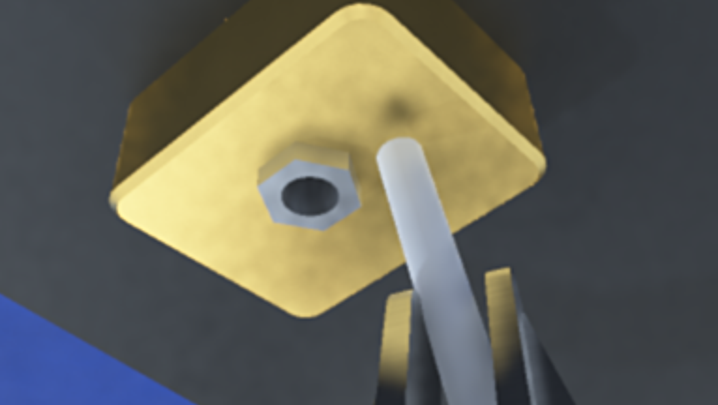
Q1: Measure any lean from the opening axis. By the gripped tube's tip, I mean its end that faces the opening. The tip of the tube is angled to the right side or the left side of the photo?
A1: It is angled to the left side.
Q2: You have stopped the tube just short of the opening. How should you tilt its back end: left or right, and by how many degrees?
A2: Left, 9°
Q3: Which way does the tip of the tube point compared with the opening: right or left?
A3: Left
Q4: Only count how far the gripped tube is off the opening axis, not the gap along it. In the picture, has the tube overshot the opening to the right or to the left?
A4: It has overshot to the right.
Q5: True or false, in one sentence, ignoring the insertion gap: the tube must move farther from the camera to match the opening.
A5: True, it must move farther from the camera.
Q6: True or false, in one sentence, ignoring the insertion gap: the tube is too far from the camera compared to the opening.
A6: False, it is not too far from the camera.
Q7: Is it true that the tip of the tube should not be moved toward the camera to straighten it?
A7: No
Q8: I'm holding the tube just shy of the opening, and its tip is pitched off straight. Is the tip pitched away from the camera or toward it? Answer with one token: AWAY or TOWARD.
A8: AWAY
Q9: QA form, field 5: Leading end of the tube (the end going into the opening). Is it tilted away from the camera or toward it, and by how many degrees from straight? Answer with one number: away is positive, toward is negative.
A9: 3°
